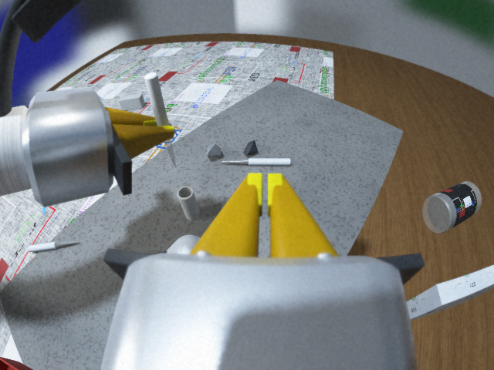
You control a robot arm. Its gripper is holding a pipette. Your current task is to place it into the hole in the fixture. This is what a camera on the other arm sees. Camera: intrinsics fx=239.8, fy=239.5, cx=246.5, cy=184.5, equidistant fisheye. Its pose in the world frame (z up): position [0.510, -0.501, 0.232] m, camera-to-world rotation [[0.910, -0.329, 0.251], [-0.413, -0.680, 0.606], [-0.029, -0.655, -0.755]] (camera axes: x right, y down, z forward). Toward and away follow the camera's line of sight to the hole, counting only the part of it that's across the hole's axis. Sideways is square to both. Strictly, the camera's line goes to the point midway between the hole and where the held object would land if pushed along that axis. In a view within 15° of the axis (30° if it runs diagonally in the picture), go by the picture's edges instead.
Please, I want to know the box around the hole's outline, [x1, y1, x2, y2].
[178, 187, 191, 197]

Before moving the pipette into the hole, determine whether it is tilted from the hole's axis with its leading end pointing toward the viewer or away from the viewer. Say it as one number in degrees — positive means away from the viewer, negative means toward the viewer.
3

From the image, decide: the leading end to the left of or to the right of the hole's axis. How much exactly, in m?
left, 0.0008 m

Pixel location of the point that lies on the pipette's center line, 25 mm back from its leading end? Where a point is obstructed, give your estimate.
(169, 148)

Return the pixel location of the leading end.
(175, 167)

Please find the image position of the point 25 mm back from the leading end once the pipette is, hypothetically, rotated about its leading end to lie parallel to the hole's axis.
(169, 147)

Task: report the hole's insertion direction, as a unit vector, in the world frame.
[0.00, 0.00, -1.00]

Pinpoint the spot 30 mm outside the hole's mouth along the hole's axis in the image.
(178, 172)

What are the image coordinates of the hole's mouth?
(185, 192)

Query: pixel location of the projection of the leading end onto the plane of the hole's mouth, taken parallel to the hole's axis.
(183, 190)

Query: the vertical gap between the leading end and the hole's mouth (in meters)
0.0348 m

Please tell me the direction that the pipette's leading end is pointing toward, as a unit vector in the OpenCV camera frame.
[-0.01, 0.62, 0.78]

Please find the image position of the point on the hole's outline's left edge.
(178, 194)

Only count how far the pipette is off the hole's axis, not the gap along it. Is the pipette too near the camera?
No

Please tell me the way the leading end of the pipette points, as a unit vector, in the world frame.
[-0.02, 0.06, -1.00]
